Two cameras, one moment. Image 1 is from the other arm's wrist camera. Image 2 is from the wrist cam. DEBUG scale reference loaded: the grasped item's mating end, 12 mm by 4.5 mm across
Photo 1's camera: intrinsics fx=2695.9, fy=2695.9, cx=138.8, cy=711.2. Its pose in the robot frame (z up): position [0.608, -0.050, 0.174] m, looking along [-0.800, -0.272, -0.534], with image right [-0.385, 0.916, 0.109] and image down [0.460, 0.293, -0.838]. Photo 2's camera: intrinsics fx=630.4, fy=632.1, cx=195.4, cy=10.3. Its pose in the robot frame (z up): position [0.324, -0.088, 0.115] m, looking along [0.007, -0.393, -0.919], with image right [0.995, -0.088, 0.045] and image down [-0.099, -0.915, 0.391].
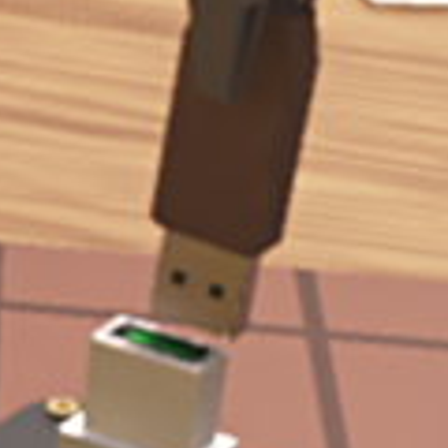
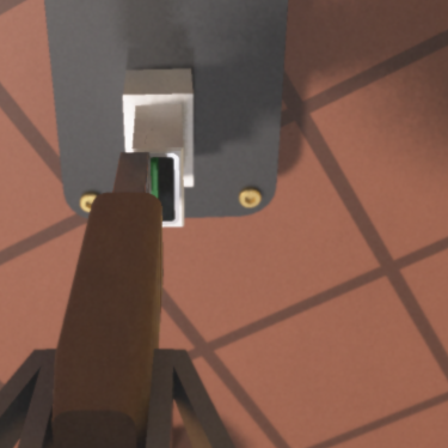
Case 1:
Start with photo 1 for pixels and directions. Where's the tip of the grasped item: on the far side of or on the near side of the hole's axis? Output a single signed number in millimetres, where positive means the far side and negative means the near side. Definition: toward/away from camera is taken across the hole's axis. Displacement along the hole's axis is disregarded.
+1.7
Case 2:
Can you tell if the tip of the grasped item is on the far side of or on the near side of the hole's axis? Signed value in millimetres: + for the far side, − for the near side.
+1.7
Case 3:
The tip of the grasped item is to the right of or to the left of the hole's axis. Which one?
Right
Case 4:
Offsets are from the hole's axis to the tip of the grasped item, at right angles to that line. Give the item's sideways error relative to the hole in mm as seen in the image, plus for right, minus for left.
+4.3 mm
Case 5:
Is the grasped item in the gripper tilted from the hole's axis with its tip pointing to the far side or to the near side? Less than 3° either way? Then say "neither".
neither
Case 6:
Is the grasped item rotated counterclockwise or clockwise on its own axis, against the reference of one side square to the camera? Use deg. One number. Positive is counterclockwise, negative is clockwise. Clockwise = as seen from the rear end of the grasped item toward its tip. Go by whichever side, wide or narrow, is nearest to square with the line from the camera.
-22
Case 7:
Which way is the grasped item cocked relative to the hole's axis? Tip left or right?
Left
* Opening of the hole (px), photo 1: (160, 342)
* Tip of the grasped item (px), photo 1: (197, 321)
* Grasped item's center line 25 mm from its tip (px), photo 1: (234, 131)
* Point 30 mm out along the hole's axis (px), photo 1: (188, 112)
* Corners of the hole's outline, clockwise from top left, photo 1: (105, 334), (125, 321), (214, 349), (195, 363)
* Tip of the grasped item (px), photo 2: (136, 184)
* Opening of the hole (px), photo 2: (158, 190)
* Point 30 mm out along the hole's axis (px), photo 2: (156, 360)
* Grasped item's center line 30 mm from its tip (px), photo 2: (112, 353)
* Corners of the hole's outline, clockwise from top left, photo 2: (140, 157), (174, 156), (175, 221), (143, 222)
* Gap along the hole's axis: 2.6 mm
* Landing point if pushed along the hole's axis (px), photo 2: (137, 174)
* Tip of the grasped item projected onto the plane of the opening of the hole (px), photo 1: (194, 341)
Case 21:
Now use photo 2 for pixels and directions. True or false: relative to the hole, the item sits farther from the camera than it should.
False
